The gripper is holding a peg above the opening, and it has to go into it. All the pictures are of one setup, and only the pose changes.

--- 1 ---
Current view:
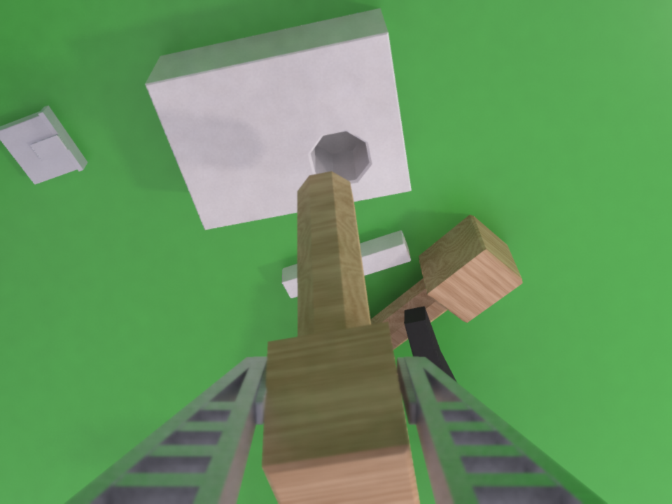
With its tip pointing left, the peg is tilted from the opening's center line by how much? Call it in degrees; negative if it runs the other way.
+1

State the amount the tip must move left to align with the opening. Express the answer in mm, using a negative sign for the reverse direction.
-5.7

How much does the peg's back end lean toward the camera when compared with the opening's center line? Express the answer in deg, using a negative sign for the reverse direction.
0

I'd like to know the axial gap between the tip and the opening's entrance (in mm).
25.4 mm

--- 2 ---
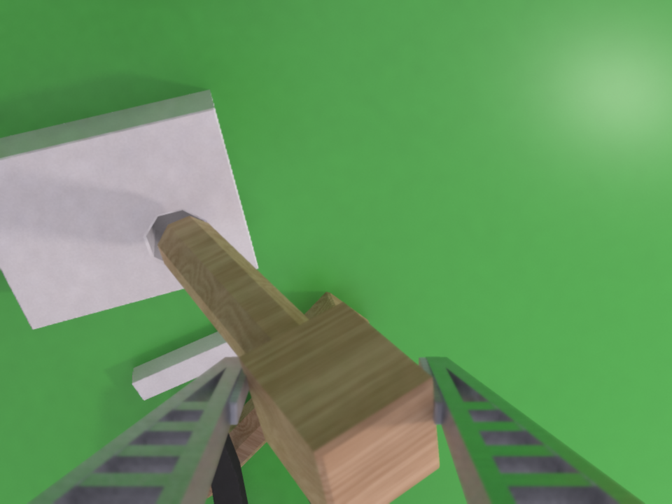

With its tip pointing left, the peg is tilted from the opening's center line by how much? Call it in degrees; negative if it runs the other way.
+19

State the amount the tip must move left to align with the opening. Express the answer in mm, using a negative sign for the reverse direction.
+2.3

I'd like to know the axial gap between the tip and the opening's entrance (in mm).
14.8 mm

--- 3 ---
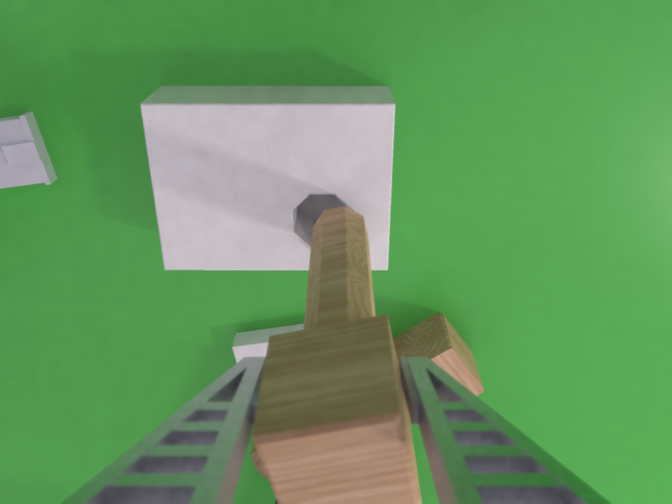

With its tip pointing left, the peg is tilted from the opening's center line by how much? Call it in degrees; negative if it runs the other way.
0

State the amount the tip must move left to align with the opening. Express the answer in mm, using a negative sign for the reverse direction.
+6.1

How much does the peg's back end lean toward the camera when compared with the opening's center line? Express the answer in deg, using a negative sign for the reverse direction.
0

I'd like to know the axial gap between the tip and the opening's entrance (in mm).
7.2 mm

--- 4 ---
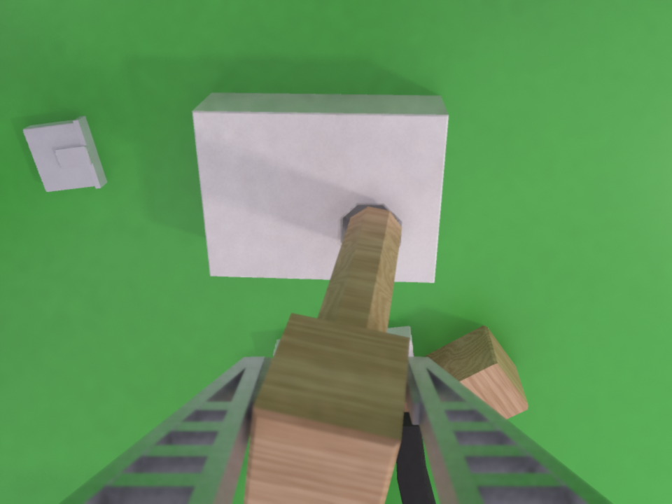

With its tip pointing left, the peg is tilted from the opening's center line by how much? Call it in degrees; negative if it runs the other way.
-6

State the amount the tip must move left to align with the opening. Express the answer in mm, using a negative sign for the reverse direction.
+1.6

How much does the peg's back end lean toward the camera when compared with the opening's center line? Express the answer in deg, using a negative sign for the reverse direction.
0

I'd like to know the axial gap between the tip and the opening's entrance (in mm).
4.2 mm
